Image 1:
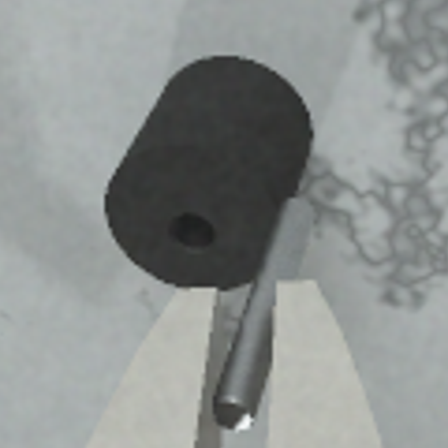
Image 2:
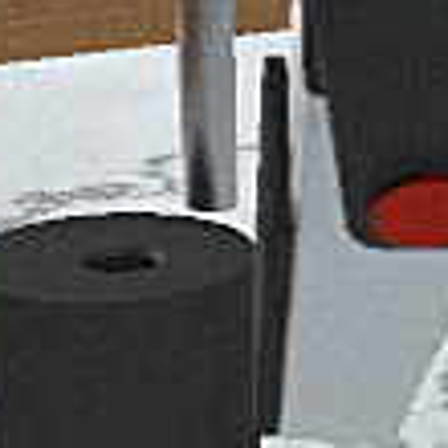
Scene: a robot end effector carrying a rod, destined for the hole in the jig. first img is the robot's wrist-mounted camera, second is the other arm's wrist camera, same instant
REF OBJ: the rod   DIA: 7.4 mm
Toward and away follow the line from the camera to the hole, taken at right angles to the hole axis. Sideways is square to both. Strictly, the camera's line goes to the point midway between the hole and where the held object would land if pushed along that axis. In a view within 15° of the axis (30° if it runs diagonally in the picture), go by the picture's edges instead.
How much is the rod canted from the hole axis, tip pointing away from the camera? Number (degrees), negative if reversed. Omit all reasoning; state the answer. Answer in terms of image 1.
-0.6

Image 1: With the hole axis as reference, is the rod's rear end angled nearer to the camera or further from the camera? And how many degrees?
0.6° further

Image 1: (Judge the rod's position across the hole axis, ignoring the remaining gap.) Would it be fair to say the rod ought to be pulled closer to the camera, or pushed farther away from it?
pushed

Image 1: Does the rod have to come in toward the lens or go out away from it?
out
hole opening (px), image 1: (192, 234)
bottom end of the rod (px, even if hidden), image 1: (297, 212)
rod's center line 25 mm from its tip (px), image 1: (271, 292)
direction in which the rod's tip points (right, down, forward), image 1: [0.13, -0.61, 0.78]
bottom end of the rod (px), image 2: (210, 207)
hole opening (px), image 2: (123, 259)
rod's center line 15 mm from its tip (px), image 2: (207, 93)
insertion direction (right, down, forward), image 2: [0.04, 0.89, 0.44]
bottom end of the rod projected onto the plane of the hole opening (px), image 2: (210, 208)
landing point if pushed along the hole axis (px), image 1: (297, 211)
